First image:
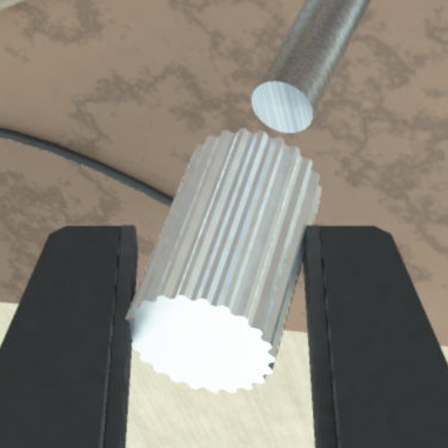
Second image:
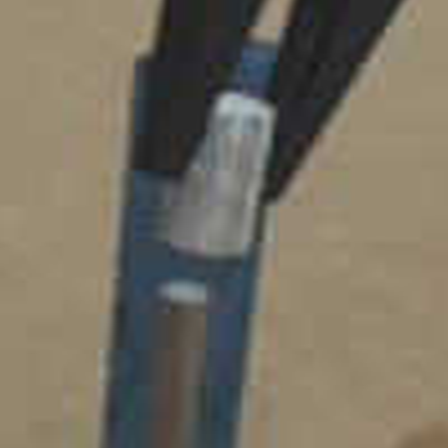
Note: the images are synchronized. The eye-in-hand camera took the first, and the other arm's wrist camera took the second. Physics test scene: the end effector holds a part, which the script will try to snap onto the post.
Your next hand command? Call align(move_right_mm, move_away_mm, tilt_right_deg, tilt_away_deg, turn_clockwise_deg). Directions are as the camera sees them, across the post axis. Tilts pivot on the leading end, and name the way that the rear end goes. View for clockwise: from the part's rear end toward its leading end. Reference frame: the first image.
align(-1.1, -1.7, -6, 2, 0)
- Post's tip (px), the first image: (281, 107)
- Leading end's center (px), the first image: (255, 180)
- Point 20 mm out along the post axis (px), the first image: (216, 231)
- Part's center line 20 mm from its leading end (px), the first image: (205, 324)
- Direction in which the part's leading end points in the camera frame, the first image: [0.26, -0.72, 0.64]
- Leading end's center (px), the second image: (203, 239)
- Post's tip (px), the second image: (186, 292)
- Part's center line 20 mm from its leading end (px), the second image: (225, 119)
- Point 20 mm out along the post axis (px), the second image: (198, 178)
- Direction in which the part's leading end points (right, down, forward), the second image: [-0.16, 0.93, 0.32]
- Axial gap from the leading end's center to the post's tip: 10.0 mm
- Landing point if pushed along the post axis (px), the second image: (196, 295)
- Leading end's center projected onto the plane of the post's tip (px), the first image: (285, 121)
